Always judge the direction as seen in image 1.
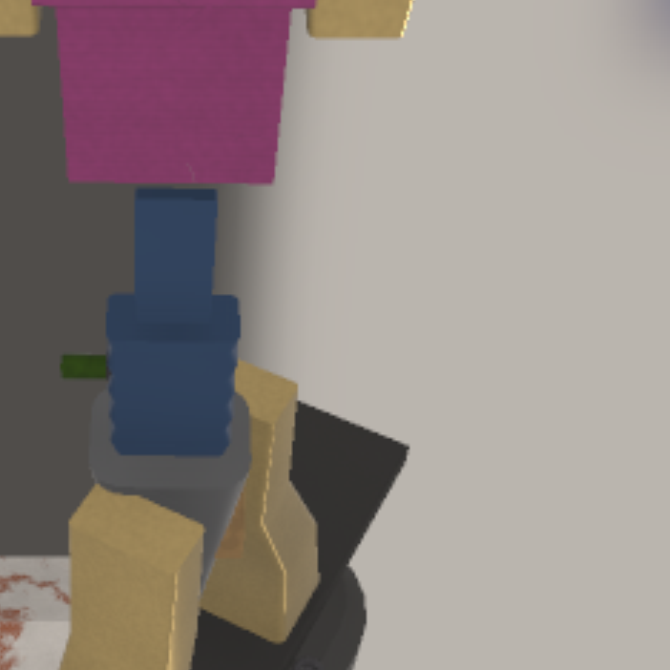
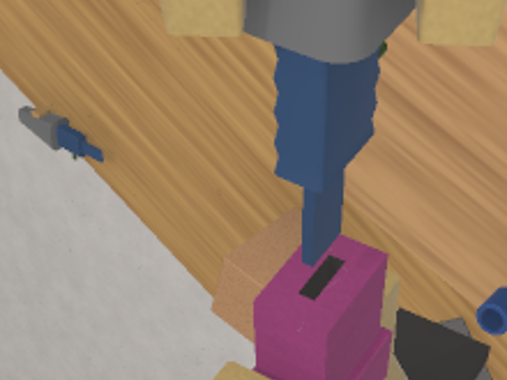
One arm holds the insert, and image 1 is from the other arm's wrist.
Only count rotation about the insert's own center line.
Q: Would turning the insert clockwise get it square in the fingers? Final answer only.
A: yes
